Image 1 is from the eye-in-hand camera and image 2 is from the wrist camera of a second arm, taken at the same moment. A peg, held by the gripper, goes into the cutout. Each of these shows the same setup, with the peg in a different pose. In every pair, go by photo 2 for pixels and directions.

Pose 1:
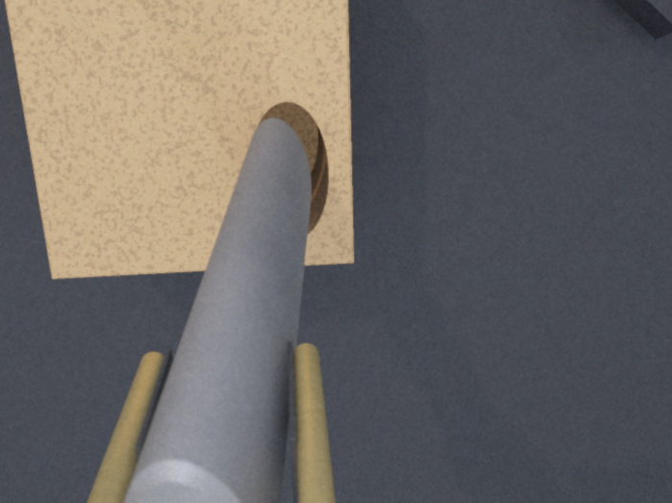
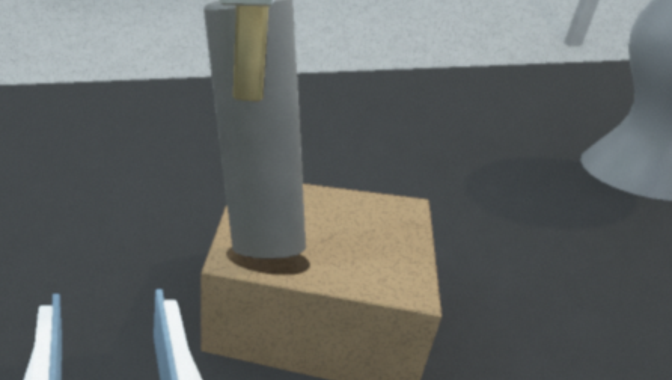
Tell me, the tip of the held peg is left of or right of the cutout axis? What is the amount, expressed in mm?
0.2 mm right

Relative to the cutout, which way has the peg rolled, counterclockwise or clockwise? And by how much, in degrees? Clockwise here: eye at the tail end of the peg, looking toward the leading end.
4° counterclockwise

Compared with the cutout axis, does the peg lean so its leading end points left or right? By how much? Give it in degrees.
8° right

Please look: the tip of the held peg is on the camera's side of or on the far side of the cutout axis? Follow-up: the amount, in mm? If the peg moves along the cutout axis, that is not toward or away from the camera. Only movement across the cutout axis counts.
2.1 mm to the far side

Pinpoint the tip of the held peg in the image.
[268, 250]

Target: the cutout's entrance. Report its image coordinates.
[267, 258]

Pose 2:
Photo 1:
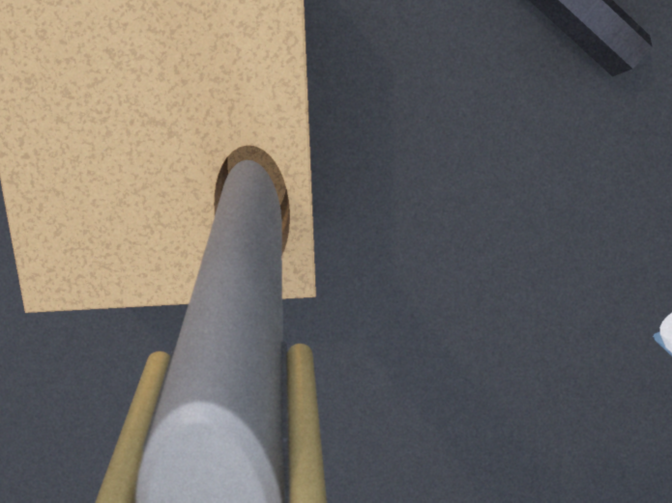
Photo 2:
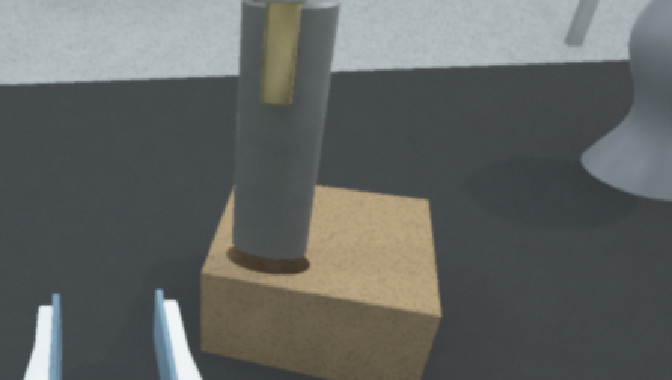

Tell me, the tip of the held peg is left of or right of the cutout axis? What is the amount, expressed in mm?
0.0 mm

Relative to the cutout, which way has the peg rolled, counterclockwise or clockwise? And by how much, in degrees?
0°

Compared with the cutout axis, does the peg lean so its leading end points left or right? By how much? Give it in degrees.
0°

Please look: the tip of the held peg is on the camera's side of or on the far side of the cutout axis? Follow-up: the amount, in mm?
0.0 mm

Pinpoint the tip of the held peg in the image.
[268, 248]

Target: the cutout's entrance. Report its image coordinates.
[267, 258]

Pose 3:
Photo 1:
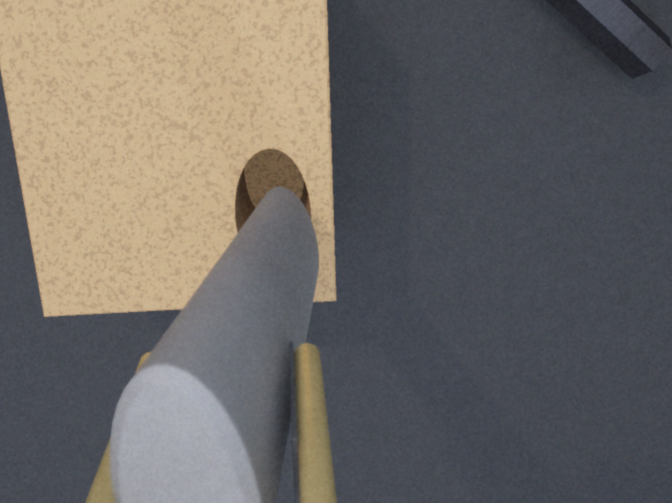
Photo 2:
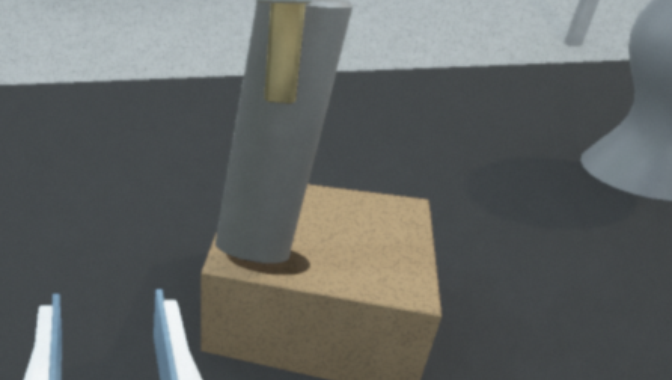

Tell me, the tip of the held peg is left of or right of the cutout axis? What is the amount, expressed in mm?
6.3 mm left

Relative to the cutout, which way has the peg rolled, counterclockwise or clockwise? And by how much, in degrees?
7° counterclockwise

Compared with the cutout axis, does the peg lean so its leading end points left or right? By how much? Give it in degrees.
7° left

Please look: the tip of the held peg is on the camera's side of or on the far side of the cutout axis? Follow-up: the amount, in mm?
2.5 mm to the camera's side

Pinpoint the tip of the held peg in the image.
[251, 252]

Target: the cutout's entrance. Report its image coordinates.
[267, 258]
